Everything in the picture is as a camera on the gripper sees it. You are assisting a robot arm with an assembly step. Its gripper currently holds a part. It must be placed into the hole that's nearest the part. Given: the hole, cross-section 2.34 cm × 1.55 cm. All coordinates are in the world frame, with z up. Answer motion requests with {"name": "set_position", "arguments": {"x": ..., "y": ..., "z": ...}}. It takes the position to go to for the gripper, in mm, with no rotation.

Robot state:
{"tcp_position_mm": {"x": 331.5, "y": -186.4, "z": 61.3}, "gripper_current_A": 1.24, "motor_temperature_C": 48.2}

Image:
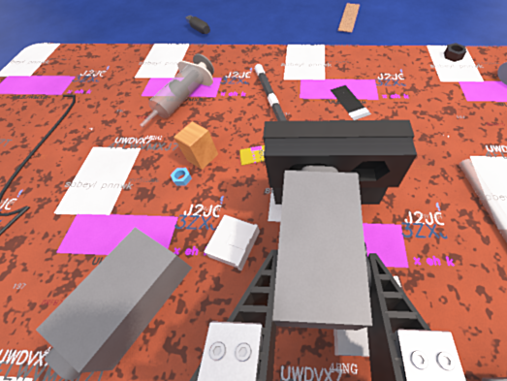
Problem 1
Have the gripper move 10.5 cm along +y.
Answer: {"name": "set_position", "arguments": {"x": 331.5, "y": -81.4, "z": 61.3}}
